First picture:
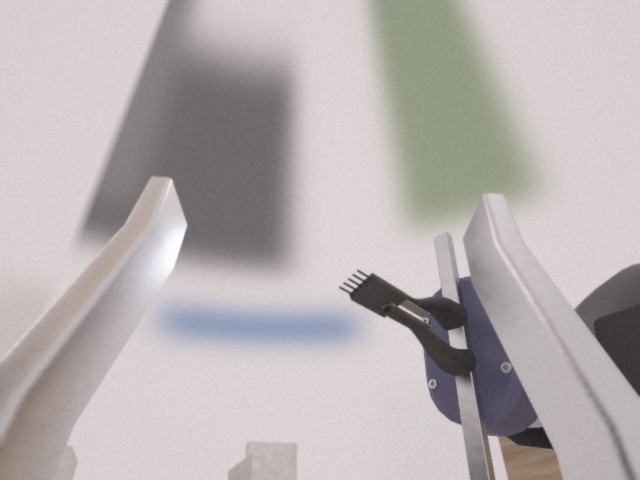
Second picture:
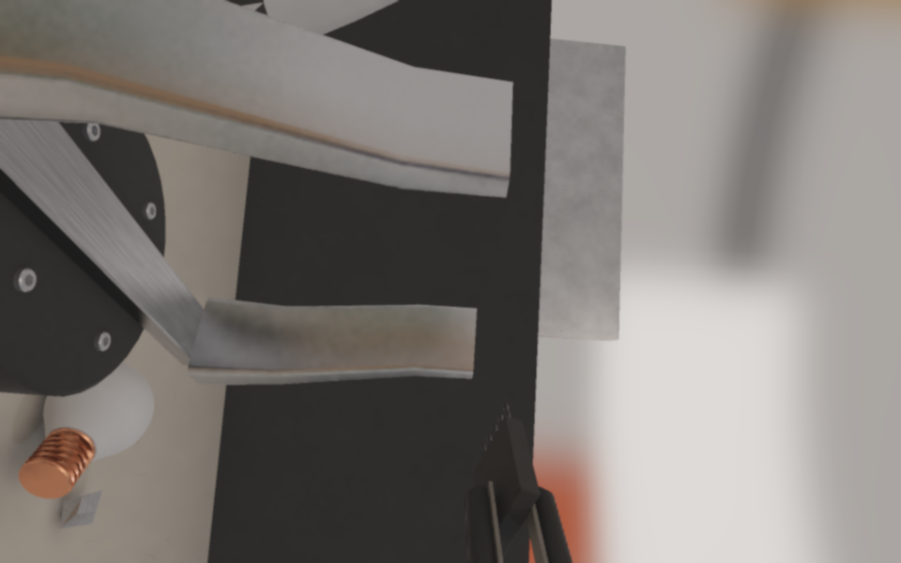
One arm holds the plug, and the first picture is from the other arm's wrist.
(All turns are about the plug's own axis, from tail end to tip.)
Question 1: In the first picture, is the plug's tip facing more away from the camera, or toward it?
Toward
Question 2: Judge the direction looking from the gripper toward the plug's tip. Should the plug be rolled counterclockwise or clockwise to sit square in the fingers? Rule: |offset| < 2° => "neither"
Counterclockwise
